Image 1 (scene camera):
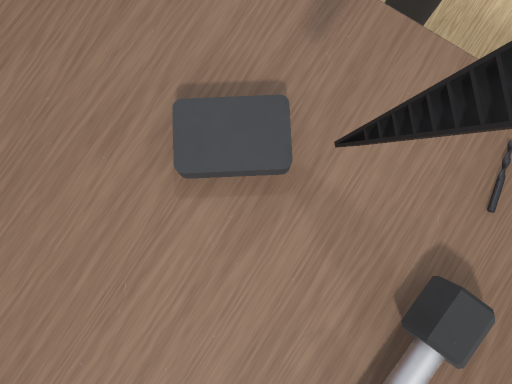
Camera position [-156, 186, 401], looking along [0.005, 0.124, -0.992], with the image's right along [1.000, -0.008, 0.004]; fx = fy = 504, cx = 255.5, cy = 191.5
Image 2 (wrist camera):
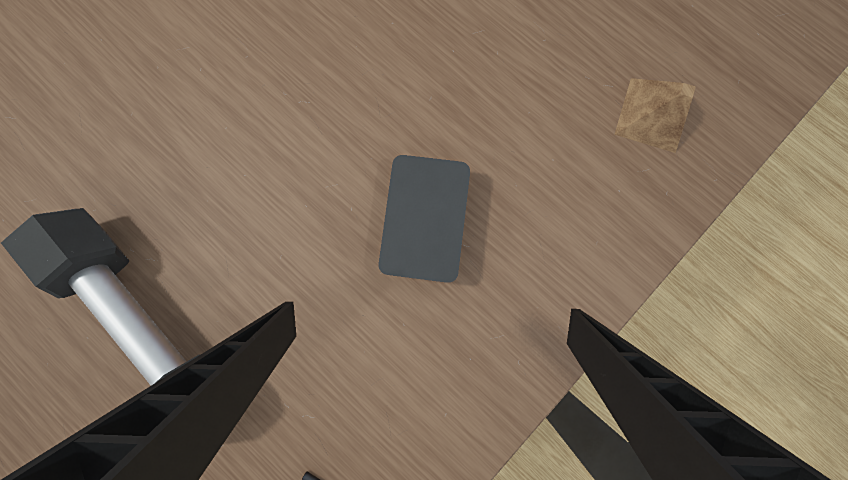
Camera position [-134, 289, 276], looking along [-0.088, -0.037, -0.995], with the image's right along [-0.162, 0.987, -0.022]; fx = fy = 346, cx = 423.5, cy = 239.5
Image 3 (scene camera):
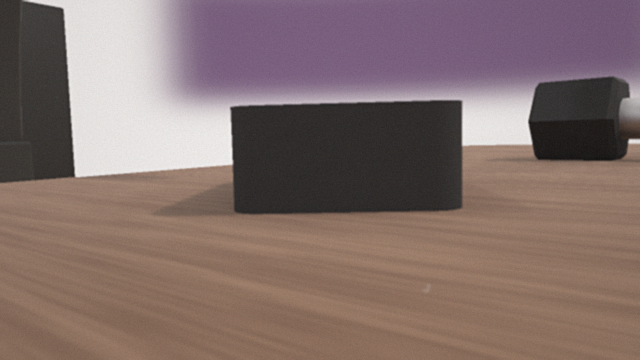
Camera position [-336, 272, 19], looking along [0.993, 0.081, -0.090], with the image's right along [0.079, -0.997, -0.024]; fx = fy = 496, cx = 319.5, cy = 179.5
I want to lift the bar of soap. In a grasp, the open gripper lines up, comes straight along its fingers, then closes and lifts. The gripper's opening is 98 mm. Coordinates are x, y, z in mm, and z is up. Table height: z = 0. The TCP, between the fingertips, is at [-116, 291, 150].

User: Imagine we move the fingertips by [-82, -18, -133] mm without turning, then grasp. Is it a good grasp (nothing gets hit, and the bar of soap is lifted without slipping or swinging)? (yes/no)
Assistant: yes

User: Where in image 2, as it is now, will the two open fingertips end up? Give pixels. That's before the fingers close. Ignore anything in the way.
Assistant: [361, 185] and [489, 187]

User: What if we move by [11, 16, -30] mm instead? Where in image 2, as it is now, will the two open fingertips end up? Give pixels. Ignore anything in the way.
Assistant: [353, 340] and [575, 346]

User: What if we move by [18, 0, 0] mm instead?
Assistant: [285, 370] and [562, 379]

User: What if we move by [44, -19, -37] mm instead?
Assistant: [267, 397] and [481, 404]

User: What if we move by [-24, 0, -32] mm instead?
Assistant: [332, 258] and [546, 263]
